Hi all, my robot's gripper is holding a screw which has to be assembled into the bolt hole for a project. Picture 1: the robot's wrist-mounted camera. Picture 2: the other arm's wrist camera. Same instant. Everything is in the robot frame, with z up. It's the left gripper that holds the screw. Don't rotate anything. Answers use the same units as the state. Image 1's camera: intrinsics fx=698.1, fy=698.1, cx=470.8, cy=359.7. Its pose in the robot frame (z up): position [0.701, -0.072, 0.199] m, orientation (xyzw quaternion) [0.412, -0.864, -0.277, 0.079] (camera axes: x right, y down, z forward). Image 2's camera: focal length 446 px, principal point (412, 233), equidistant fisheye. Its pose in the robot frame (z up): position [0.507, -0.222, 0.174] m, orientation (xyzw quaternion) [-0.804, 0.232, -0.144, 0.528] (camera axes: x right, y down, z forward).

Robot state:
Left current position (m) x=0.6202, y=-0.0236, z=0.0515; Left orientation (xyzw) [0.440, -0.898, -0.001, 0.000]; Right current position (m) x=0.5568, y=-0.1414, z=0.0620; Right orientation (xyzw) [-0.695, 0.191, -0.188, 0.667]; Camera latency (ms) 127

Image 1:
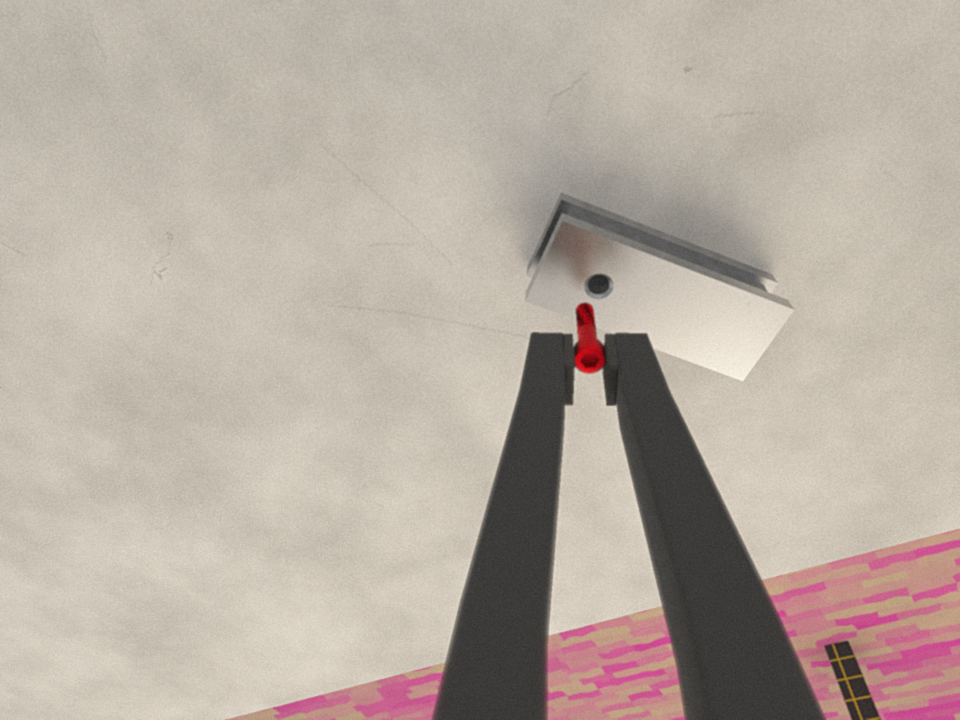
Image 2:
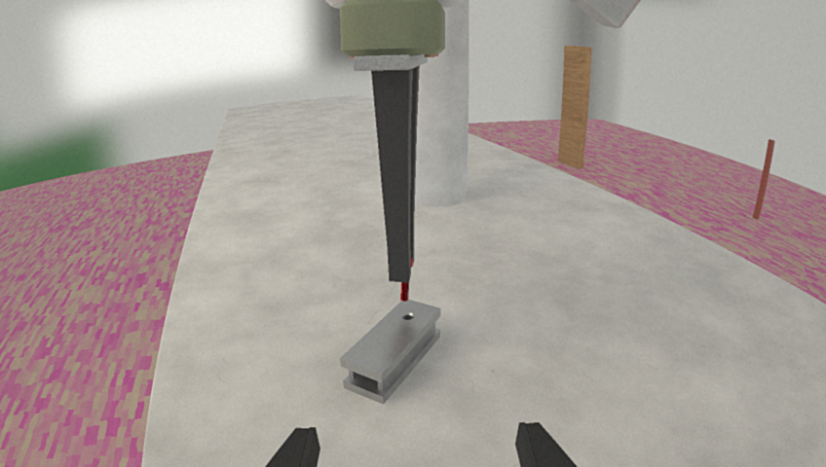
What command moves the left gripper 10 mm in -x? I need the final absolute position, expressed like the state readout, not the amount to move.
x=0.6102, y=-0.0236, z=0.0515
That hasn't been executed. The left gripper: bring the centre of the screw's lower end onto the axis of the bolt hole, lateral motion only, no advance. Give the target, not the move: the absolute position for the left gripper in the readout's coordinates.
x=0.6195, y=-0.0285, z=0.0515
